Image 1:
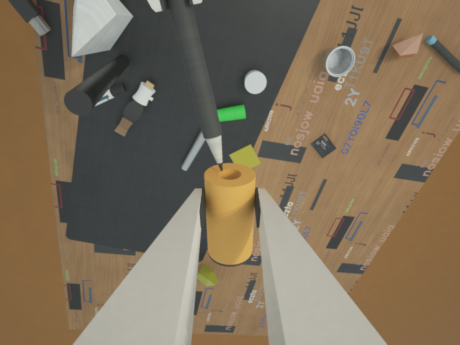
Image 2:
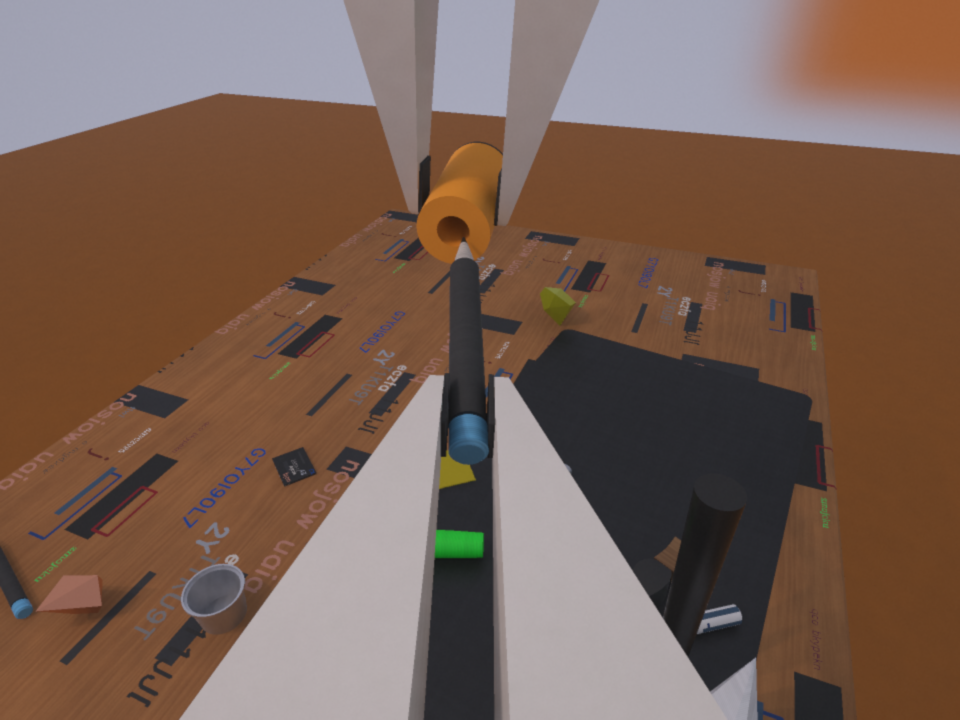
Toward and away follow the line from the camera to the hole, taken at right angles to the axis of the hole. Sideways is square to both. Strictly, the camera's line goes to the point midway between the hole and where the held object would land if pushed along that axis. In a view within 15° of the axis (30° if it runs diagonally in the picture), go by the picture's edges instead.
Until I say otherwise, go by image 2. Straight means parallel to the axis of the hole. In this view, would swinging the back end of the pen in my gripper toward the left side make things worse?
No
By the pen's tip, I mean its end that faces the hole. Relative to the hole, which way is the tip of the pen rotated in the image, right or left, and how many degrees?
Left, 12 degrees
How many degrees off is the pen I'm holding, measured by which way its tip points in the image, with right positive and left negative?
-12°
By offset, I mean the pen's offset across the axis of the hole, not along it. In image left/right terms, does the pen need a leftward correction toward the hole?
Yes
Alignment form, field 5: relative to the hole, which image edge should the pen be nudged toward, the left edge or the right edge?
Left edge
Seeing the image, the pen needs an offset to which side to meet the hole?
The left
